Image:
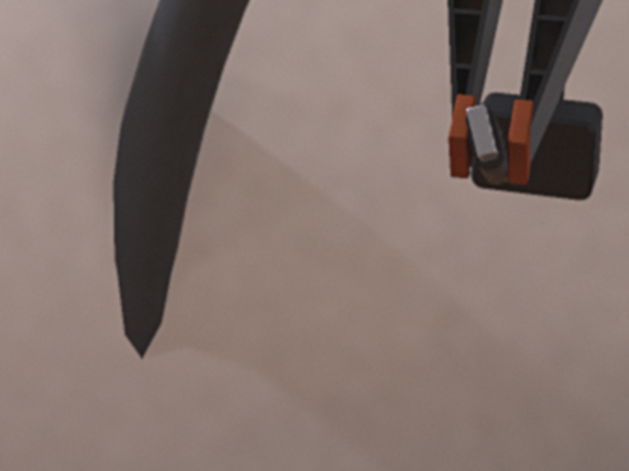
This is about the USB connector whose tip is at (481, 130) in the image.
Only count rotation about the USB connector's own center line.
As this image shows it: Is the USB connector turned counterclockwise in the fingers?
Yes
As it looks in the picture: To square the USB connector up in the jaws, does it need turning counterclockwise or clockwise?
Clockwise
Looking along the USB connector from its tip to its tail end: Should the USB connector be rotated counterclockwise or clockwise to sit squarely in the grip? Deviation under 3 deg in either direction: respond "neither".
Clockwise
